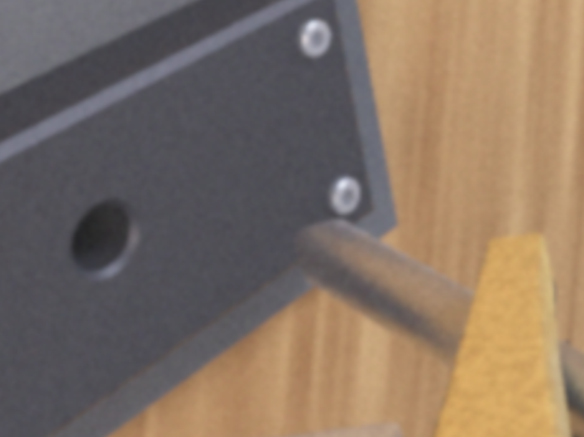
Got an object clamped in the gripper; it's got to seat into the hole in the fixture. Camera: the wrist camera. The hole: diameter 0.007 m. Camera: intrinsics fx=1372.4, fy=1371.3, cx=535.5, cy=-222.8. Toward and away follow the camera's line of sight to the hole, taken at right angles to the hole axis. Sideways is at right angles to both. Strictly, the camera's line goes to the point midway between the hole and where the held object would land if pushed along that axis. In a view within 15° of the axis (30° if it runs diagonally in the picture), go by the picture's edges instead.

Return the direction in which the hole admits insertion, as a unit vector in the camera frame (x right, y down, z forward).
[-0.77, -0.04, 0.64]

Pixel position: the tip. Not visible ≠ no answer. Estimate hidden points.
[302, 237]

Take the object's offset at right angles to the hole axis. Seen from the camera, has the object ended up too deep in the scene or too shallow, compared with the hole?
Too deep

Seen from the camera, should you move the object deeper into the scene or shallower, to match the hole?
Shallower

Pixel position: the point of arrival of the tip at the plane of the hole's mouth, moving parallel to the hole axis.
[159, 181]

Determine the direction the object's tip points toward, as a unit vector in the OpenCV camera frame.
[-0.74, -0.14, 0.66]

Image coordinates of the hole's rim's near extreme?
[79, 229]

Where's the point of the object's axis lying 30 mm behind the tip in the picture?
[532, 370]

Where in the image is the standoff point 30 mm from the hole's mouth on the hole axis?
[295, 326]

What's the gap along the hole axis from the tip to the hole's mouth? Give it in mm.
23.1 mm
